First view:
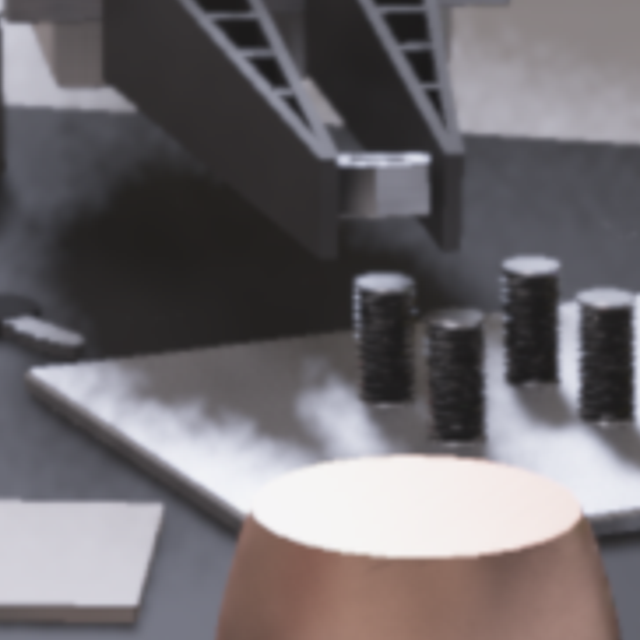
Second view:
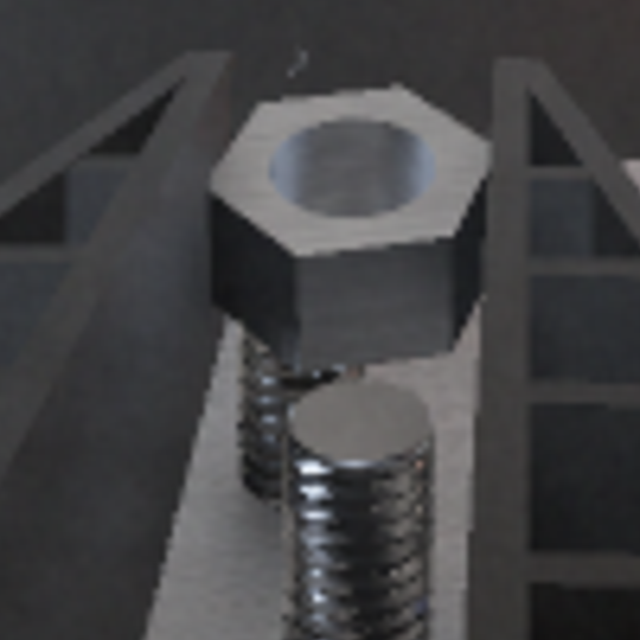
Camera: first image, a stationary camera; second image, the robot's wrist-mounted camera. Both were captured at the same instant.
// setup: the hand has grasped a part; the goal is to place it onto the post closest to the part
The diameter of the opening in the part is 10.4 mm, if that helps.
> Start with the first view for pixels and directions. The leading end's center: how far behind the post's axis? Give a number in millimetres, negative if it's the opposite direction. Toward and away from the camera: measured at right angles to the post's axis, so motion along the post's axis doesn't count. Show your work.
The first view: leading end at [381, 211], post at [384, 281]
The second view: leading end at [354, 284], post at [359, 419]
Let g be the gap along the axis, d the offset away from the first view's camera, and s the offset to the right in the first view
s ≈ -0.4 mm
In the first view it looks 11.4 mm out along the axis: 0.97 g + 0.24 d = 11.4
In the second view it looks 7.8 mm out along the axis: 0.84 g - 0.52 d + 0.15 s = 7.8
Solving: g = 11.1 mm, d = 2.8 mm
Answer: +2.8
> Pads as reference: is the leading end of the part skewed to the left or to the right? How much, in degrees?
0°
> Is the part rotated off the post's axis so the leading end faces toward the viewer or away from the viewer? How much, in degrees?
7° toward
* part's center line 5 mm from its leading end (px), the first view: [380, 180]
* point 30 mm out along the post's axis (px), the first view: [381, 100]
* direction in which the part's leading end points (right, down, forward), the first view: [0.04, 1.00, -0.02]
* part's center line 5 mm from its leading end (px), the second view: [353, 215]
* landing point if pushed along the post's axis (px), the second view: [353, 444]
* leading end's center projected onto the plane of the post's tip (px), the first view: [382, 277]
